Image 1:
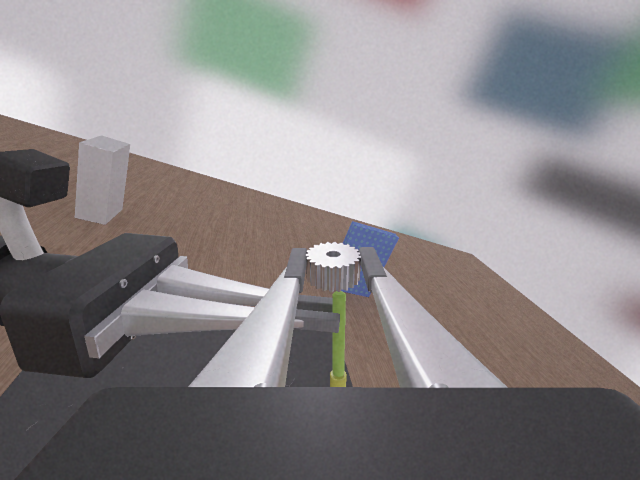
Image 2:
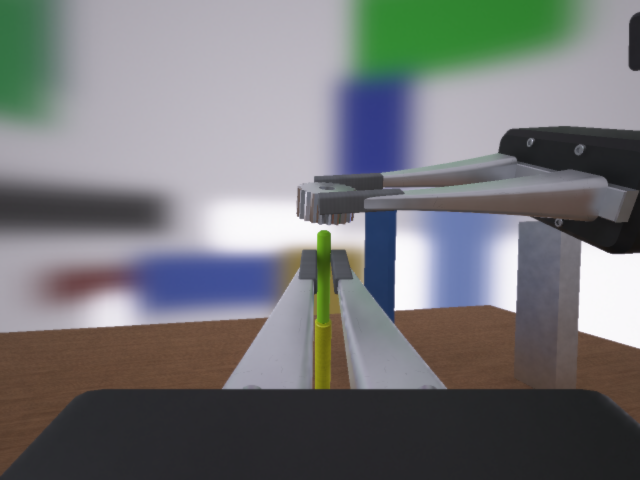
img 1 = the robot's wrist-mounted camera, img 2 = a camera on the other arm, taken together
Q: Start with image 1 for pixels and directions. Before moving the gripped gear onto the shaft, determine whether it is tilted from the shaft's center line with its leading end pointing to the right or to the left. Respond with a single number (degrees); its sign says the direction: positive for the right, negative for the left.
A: -1

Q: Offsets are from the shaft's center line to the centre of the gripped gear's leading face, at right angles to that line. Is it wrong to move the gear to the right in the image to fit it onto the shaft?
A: No

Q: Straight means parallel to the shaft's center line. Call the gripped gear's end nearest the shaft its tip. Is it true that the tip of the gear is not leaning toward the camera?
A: Yes

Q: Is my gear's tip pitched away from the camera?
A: Yes.

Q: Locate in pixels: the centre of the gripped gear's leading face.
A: (332, 277)

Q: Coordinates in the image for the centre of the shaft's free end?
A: (339, 292)

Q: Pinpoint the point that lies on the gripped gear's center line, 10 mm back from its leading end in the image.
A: (333, 262)

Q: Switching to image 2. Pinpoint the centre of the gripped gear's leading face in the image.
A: (324, 215)

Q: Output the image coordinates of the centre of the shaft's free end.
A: (324, 231)

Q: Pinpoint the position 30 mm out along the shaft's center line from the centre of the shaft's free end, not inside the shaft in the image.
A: (324, 179)

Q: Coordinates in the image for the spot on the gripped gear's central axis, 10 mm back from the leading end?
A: (326, 198)

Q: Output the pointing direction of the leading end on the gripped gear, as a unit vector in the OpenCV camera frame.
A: [-0.06, 0.92, 0.38]

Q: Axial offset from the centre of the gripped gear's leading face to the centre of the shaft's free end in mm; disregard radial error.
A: 10.6 mm

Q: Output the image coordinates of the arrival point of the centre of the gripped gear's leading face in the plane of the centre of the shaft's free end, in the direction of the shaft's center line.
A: (324, 233)

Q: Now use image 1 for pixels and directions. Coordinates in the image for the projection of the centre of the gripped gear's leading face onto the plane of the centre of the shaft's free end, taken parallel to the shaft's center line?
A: (332, 292)
